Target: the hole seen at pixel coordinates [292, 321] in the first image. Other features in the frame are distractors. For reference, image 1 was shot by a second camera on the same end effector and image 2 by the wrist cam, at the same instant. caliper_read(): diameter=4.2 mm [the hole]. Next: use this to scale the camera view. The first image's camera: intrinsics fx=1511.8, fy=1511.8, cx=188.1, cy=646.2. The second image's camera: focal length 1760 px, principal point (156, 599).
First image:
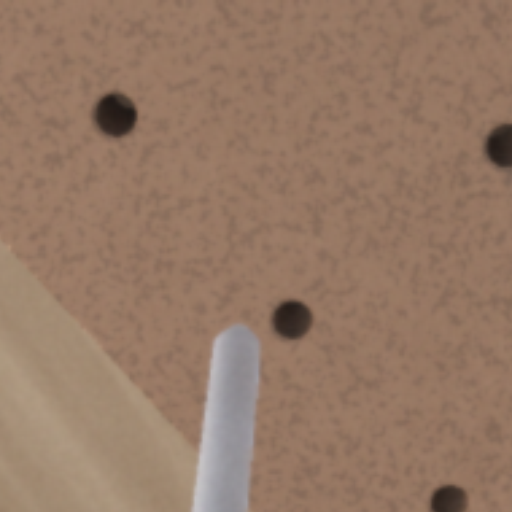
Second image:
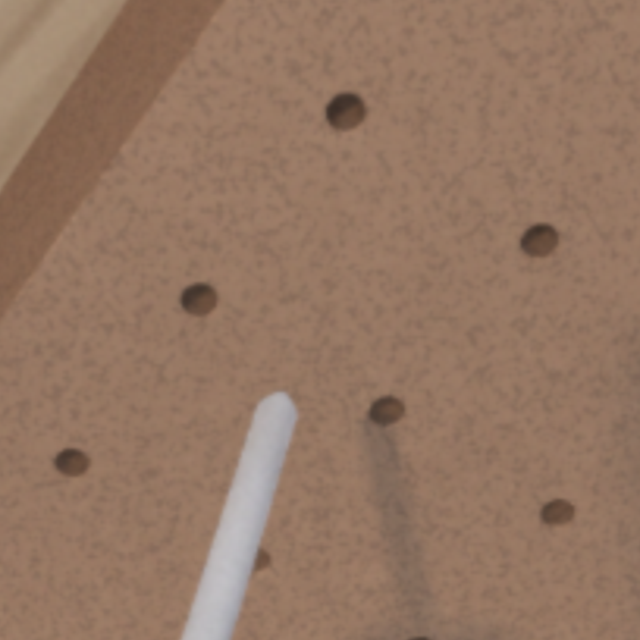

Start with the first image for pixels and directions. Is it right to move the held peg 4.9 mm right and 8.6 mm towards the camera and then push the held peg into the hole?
No. That move goes the wrong way. Tilt the held peg's tail end 13.7° towards the camera, pivoting on its tip. Shift the held peg 4.9 mm right and 8.6 mm away from the camera. Then guide it straight in.
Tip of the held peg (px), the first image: (239, 332)
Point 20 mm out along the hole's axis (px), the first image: (288, 390)
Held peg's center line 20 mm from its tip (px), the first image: (223, 476)
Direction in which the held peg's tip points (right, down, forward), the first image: [0.08, -0.70, 0.71]
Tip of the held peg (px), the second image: (281, 398)
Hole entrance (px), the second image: (199, 302)
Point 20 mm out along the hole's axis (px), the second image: (202, 398)
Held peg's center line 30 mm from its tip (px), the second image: (218, 598)
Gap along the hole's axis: 29.9 mm
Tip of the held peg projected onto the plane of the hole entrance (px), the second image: (266, 251)
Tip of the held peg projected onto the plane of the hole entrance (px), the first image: (253, 236)
